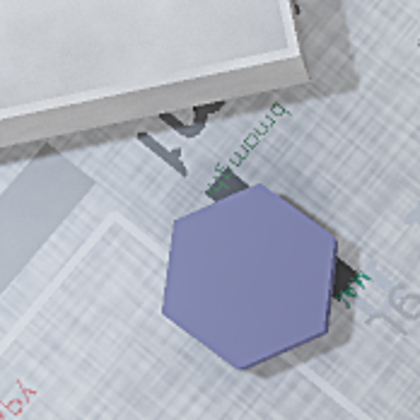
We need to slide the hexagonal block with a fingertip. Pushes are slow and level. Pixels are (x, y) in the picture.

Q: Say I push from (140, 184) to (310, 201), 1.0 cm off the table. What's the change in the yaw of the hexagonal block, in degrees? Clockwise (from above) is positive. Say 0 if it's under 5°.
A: 22
